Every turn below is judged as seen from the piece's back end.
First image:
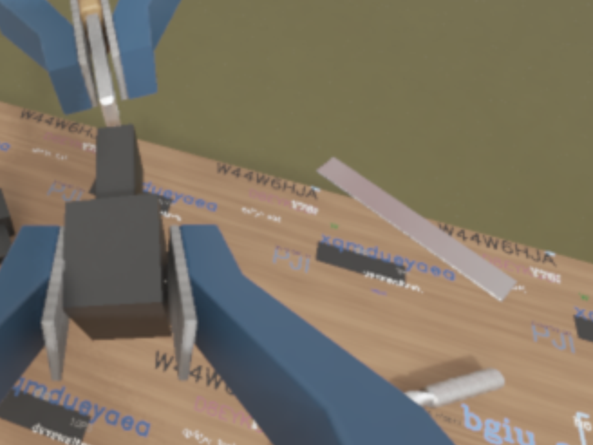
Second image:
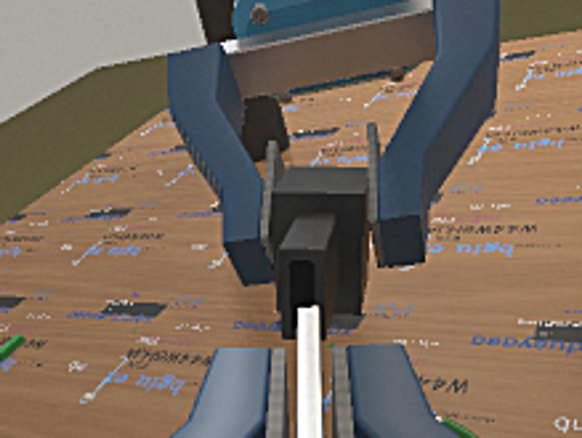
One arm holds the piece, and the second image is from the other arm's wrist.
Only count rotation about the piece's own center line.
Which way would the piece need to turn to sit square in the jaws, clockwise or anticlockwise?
clockwise
